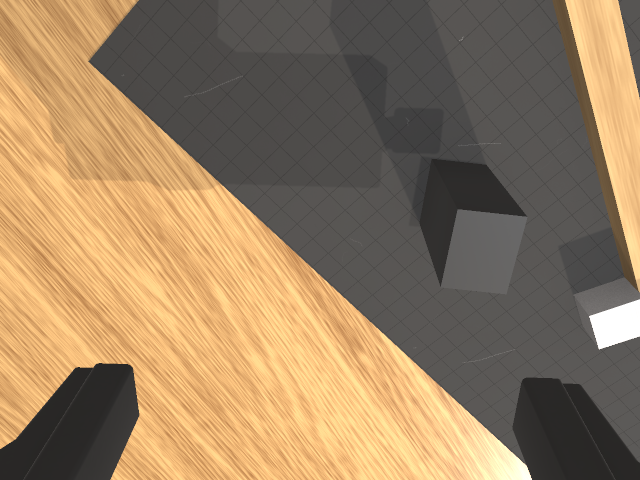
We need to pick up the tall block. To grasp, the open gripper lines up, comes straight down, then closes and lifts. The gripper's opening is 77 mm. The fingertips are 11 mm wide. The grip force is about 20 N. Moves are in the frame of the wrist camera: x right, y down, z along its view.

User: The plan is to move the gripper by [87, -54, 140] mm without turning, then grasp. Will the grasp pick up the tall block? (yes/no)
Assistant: no

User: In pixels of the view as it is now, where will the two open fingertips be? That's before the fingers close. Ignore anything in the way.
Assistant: [431, 187] and [606, 192]

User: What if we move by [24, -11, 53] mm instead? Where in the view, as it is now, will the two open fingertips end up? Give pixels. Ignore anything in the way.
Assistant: [274, 307] and [536, 316]

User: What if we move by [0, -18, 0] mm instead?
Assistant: [137, 302] and [516, 314]
